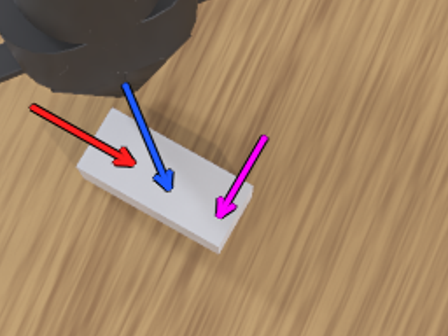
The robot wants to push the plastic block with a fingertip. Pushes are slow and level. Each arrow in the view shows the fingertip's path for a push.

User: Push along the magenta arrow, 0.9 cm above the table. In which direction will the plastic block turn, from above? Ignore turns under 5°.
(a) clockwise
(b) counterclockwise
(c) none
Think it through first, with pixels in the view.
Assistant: The push goes from [264, 138] to [219, 215].
In the view, it goes mostly down.
The center of mass is at [166, 182].
The push's line passes right of the center of mass.
Pushing down, right of the center of mass, turns it clockwise.
Answer: a
